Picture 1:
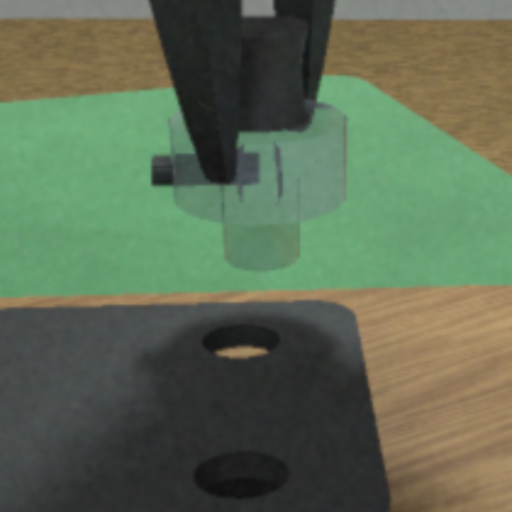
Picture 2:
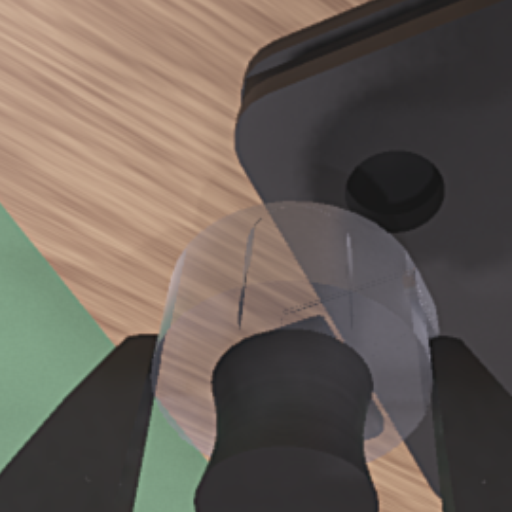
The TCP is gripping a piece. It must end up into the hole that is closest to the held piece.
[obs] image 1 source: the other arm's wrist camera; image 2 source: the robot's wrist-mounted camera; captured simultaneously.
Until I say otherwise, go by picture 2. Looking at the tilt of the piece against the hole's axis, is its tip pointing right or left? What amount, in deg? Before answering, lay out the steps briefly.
Tip at (299, 245)
30 mm back along its center line: (291, 401)
If it were straight, that would be at (291, 401)
The difference has a component of 0.0 px right
At about 8.45 px/mm, that's 0.0 / 8.45 = 0.0 mm
Its rear end leans asin(0.0 / 30) = 0° that way
=> 0°

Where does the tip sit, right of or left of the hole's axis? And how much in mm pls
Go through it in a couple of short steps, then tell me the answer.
Tip at (299, 245), hole at (394, 193)
Gap along the axis ≈ 11.6 mm
Pushed straight in, it lands at (301, 200)
Its miss has a component of 93.7 px left
Scale that way ≈ 6.46 px/mm
Offset = 93.7 / 6.46 = 14.5 mm
=> left, 14.5 mm

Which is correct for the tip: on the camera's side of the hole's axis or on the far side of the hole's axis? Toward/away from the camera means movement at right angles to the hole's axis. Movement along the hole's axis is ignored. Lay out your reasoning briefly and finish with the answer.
Picture 2: tip at (299, 245), hole at (394, 193)
Picture 1: tip at (262, 258), hole at (241, 340)
Let g be the gap along the axis, d the offset away from picture 2's camera, and s the offset to the right in picture 2
s ≈ -14.5 mm
In picture 2 it looks 6.2 mm out along the axis: 0.57 g + 0.82 d + 0.08 s = 6.2
In picture 1 it looks 16.1 mm out along the axis: 0.91 g + 0.16 d - 0.38 s = 16.1
Solving: g = 11.5 mm, d = 1.0 mm
=> far side

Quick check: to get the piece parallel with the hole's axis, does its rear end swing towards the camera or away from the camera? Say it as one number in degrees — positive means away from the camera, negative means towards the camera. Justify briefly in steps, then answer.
If it were straight, the piece would be seen about 38° from end-on
It's seen about 38° from end-on
Its rear end leans 38 - 38 = 0°
=> 0
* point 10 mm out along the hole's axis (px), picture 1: (239, 292)
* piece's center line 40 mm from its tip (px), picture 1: (256, 52)
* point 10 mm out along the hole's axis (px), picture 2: (398, 232)
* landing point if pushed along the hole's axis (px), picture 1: (263, 312)

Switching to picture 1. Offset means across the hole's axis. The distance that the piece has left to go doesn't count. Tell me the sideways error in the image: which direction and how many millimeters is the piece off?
Right, 4.7 mm

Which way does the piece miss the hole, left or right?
right
